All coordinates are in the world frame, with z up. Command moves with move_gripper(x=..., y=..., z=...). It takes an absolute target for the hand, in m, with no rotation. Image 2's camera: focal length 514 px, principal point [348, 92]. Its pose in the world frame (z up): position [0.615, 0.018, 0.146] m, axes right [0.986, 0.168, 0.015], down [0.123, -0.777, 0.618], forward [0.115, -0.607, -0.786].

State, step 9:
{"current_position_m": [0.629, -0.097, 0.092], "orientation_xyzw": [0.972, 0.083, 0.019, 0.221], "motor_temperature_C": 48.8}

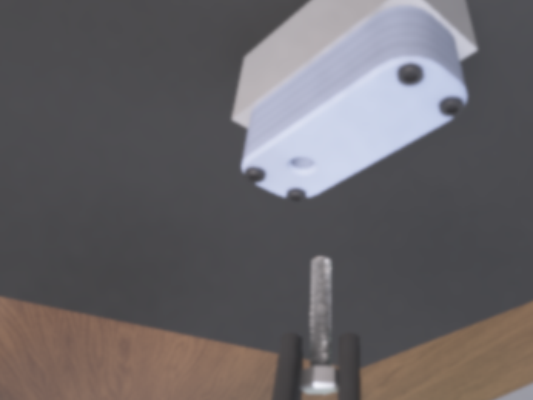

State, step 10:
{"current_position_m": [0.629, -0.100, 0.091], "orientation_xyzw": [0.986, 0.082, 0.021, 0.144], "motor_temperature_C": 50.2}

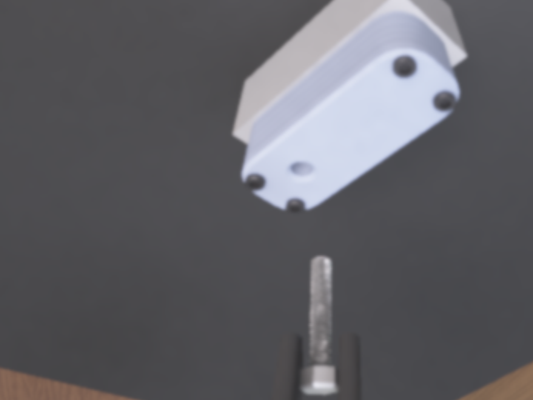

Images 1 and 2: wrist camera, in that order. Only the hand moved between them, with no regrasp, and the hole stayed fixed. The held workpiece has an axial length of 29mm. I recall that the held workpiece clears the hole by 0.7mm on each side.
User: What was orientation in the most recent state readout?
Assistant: [0.986, 0.082, 0.021, 0.144]
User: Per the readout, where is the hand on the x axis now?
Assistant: 0.629
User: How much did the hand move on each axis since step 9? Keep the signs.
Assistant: [0.000, -0.003, -0.001]
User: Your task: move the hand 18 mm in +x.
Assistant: move_gripper(x=0.647, y=-0.100, z=0.091)
